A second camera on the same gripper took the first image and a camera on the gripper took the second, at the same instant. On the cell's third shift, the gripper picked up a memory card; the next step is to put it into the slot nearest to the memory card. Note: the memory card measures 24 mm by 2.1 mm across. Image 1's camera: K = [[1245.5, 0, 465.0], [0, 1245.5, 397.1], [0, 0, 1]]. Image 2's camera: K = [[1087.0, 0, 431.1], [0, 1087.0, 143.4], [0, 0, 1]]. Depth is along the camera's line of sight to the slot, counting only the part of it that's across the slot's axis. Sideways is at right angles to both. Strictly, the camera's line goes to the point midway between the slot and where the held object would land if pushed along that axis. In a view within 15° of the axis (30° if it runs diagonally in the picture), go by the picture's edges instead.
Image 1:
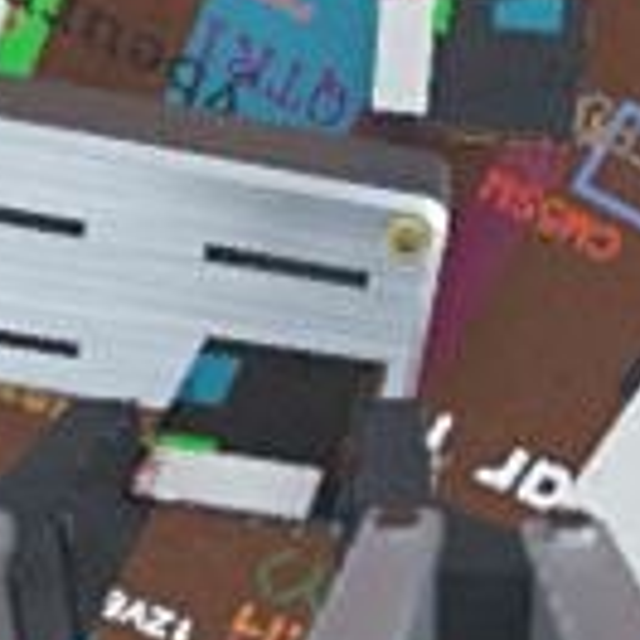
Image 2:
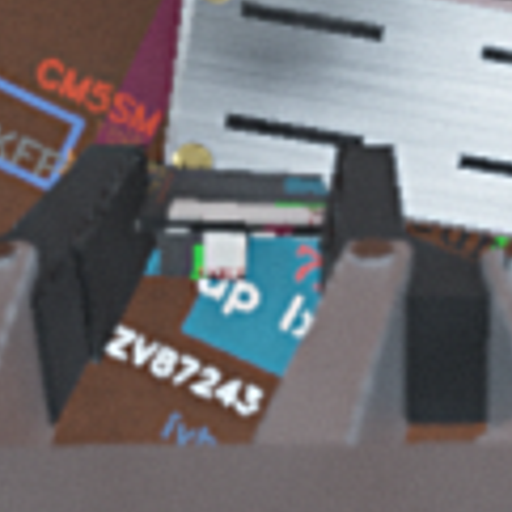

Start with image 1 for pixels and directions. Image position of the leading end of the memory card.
[298, 354]
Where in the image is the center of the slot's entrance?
[286, 266]
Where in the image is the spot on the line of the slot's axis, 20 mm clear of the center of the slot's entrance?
[266, 323]
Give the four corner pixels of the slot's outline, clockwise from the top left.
[203, 242], [370, 272], [367, 290], [202, 260]
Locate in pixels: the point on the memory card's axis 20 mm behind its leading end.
[257, 446]
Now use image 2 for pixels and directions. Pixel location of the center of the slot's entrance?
[294, 132]
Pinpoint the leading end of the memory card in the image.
[243, 176]
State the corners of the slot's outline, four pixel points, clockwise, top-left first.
[225, 112], [365, 136], [362, 152], [223, 128]
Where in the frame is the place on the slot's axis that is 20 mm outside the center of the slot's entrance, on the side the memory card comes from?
[283, 166]
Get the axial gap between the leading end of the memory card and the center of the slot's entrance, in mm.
27.6
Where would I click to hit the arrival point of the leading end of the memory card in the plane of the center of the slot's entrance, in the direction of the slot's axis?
[264, 128]
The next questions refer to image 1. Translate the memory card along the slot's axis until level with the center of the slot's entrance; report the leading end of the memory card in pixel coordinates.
[321, 271]
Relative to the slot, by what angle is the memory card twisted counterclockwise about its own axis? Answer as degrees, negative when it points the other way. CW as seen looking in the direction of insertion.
5.0
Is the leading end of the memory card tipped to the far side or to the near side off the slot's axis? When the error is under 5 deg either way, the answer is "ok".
Near side
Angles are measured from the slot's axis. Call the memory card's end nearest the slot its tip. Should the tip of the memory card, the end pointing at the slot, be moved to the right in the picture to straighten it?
No
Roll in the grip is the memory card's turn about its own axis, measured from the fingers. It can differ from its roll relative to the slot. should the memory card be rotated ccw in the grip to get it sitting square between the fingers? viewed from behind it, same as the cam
yes
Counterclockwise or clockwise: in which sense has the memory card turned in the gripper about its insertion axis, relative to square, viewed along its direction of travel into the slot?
Clockwise
